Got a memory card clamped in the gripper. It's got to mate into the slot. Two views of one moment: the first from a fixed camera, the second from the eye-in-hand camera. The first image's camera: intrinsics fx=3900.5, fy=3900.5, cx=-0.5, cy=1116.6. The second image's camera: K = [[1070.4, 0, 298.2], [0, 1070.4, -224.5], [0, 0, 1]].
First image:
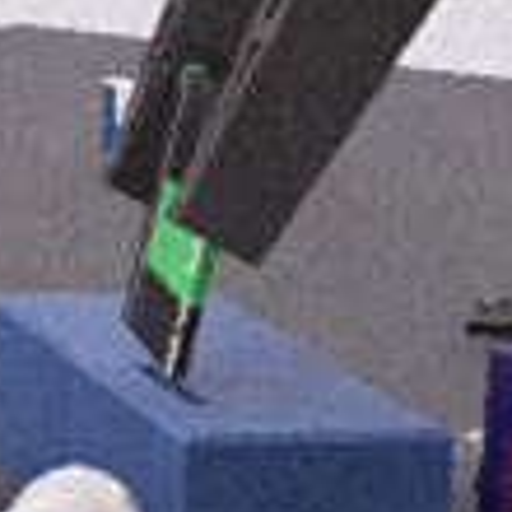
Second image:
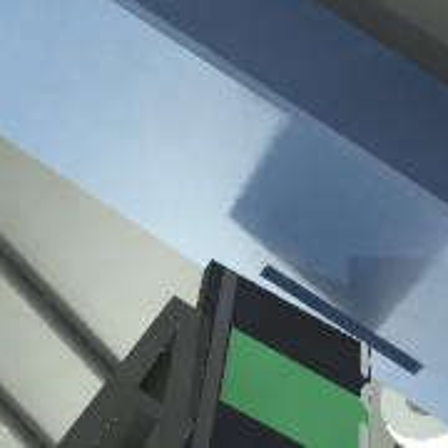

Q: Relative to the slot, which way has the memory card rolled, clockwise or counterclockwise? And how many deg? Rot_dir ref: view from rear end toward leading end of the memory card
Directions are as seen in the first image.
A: Clockwise, 1 degree
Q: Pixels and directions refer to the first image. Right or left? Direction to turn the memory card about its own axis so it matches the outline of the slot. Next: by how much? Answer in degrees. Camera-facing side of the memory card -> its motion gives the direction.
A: Right, 1 degree
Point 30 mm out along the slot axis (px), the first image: (182,127)
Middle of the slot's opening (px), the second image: (341,320)
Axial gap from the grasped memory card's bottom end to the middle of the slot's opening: 2.7 mm
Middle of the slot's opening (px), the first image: (171,384)
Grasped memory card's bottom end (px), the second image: (287,307)
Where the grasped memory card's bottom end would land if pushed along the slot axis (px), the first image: (151,373)
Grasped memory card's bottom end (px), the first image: (152,350)
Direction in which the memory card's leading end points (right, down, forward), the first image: [-0.22, 0.88, 0.41]
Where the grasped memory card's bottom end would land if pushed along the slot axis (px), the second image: (292,290)
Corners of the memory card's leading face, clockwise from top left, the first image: (120,321), (136,324), (185,381), (168,378)
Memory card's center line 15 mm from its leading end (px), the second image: (277,406)
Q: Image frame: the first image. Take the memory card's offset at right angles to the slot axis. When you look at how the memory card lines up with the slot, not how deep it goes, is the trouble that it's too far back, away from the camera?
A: Yes
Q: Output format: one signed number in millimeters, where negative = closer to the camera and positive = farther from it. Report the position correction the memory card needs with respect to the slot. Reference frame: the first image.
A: -7.0
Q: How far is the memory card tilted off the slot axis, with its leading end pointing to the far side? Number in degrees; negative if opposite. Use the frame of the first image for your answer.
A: 3
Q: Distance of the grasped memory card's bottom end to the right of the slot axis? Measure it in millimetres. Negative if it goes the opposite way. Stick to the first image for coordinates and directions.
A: -2.4
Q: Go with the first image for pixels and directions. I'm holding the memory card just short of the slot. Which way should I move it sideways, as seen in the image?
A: Right.
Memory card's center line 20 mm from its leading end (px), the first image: (192,187)
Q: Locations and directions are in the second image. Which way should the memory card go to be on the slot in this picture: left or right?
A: right
